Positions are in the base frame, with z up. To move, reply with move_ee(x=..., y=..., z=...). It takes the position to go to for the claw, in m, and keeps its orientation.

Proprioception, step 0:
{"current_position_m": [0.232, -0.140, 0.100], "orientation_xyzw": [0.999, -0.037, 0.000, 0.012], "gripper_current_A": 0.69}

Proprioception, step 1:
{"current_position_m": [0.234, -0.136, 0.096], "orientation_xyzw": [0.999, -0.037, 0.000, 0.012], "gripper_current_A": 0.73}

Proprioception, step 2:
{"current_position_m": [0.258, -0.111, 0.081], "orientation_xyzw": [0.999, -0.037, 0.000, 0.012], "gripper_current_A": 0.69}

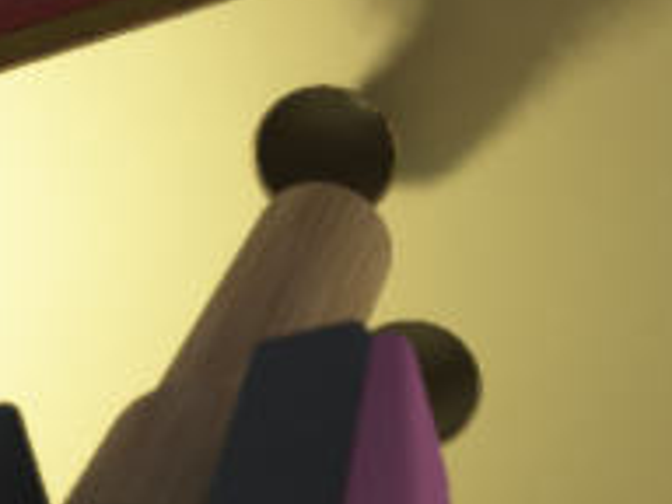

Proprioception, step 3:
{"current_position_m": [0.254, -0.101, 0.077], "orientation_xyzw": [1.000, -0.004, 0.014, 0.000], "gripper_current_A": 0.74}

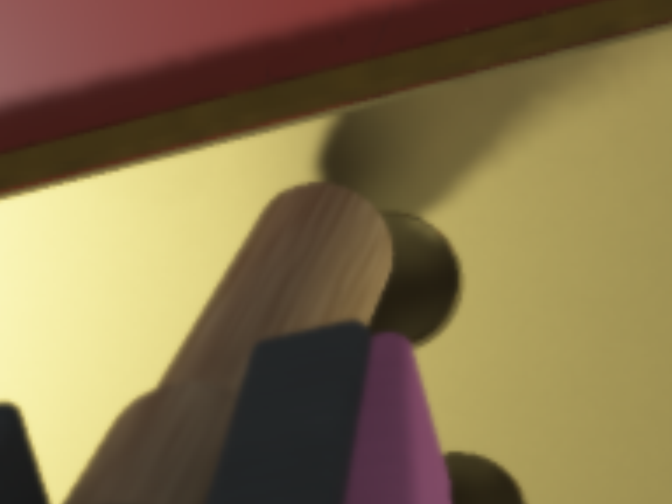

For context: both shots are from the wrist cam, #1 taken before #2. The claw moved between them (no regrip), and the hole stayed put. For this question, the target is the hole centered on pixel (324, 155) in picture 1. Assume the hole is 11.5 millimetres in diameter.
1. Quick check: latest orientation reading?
[1.000, -0.004, 0.014, 0.000]
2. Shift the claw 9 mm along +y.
move_ee(x=0.254, y=-0.092, z=0.077)
